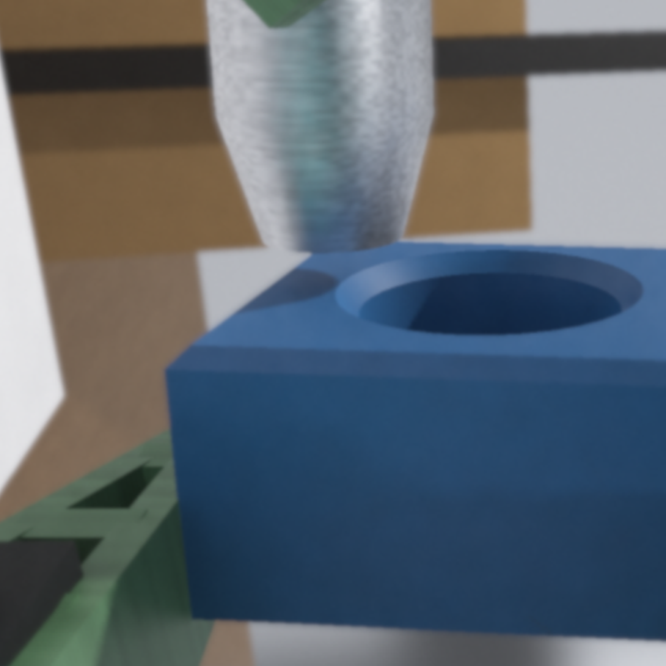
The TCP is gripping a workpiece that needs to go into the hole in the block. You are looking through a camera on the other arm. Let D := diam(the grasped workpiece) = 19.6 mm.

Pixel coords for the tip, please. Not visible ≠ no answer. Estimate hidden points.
(333, 236)
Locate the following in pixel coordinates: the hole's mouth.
(491, 286)
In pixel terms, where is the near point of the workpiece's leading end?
(329, 253)
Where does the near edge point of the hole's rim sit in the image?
(503, 327)
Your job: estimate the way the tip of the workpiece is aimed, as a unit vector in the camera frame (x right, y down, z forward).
[-0.01, 0.97, 0.25]
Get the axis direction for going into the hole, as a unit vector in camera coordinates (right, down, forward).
[-0.01, 0.97, 0.25]
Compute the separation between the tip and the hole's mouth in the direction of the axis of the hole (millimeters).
4.0 mm
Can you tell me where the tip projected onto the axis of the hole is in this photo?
(490, 245)
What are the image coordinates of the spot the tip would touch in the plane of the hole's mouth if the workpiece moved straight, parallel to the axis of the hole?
(336, 277)
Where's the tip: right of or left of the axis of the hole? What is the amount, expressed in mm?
Left, 14.6 mm
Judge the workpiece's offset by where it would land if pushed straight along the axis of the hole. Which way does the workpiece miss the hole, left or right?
left
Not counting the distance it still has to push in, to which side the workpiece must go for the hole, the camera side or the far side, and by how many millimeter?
To the camera side, 5.4 mm.
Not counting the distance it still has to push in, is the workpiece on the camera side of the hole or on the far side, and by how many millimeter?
On the far side, 5.4 mm.
